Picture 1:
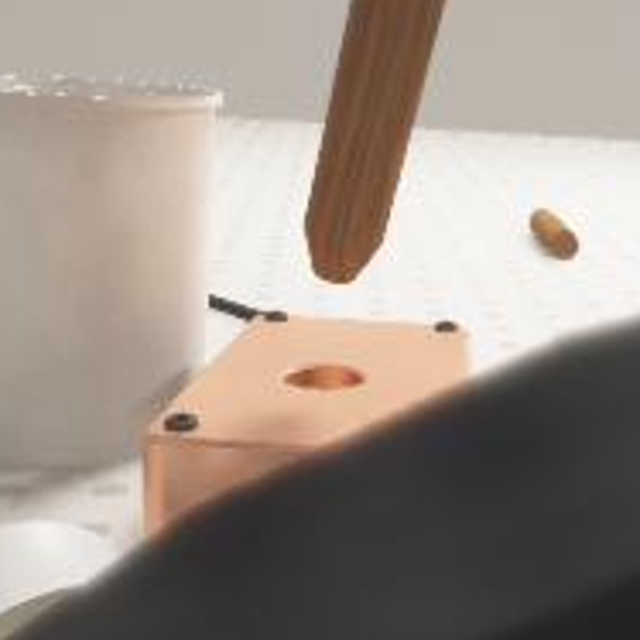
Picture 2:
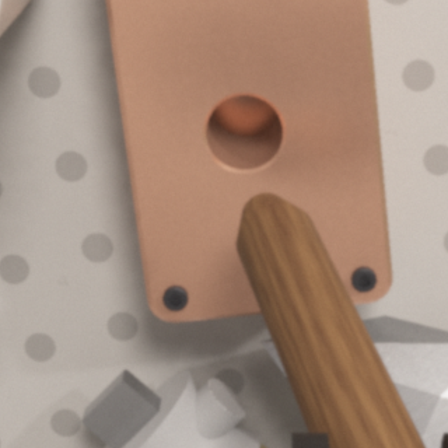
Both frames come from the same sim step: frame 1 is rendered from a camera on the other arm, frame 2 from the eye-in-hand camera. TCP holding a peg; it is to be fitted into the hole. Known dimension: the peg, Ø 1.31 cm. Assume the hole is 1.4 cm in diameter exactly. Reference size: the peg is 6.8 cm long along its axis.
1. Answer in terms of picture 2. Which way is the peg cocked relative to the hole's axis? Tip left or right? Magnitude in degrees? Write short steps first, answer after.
Tip at [263, 211]
50 mm back along its center line: [357, 420]
If it were straight, that would be at [261, 336]
The difference has a component of 101.4 px right
At about 7.7 px/mm, that's 101.4 / 7.7 = 13.2 mm
Its back end leans asin(13.2 / 50) = 15° that way, so its tip points left
Answer: Left, 15°
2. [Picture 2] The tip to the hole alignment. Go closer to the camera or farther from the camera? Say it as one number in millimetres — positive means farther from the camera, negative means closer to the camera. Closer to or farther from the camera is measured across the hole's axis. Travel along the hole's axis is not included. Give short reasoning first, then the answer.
Picture 2: tip at [263, 211], hole at [244, 133]
Picture 1: tip at [334, 272], hole at [323, 376]
Let g be the gap along the axis, d the offset away from picture 2's camera, and s the offset to the right in picture 2
s ≈ 3.9 mm
In picture 2 it looks 12.7 mm out along the axis: 0.26 g + 0.97 d - 0.03 s = 12.7
In picture 1 it looks 17.2 mm out along the axis: 0.96 g - 0.27 d - 0.09 s = 17.2
Solving: g = 20.5 mm, d = 7.7 mm
Answer: -7.7
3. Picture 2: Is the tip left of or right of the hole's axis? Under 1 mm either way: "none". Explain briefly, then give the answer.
Tip at [263, 211], hole at [244, 133]
Gap along the axis ≈ 20.5 mm
Pushed straight in, it lands at [263, 175]
Its miss has a component of 21.2 px right
Scale that way ≈ 5.5 px/mm
Offset = 21.2 / 5.5 = 3.9 mm
Answer: Right
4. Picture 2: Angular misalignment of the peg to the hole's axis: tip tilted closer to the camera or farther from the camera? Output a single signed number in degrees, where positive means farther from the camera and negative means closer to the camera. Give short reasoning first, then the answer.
Tip at [263, 211]
50 mm back along its center line: [357, 420]
If it were straight, that would be at [261, 336]
The difference has a component of 92.2 px farther from the camera
At about 7.08 px/mm, that's 92.2 / 7.08 = 13.0 mm
Its back end leans asin(13.0 / 50) = 15° that way, so its tip points closer to the camera
Answer: -15
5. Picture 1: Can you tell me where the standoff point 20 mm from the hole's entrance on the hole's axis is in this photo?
[326, 264]
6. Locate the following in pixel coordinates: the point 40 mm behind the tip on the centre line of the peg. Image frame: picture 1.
[388, 44]
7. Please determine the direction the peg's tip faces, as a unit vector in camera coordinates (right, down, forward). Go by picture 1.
[-0.30, 0.81, 0.50]
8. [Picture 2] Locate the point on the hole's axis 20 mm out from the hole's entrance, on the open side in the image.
[242, 164]
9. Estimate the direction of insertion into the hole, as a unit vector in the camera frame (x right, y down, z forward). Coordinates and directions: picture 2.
[0.00, -0.24, 0.97]
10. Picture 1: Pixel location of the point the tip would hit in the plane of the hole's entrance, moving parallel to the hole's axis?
[331, 391]
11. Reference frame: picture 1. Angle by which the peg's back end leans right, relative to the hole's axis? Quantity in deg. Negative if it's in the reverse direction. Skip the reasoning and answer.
+10
